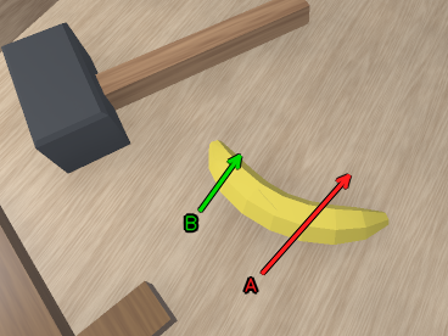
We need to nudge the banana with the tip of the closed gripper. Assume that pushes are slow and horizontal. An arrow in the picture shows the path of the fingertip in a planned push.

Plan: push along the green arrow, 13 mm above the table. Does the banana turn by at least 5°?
Yes.
